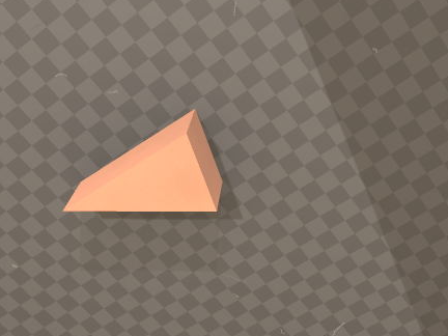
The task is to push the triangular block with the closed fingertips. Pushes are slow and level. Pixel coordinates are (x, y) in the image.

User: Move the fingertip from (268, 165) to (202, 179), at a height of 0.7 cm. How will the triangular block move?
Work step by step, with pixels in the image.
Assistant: In the image, it goes mostly left.
The center of mass is at (160, 171). Projected to the push's height, it's at (162, 164).
The push's line passes below the center of mass.
Pushing left, below the center of mass, turns it clockwise.
Answer: It slides, and turns clockwise by about 20° (seen from above).
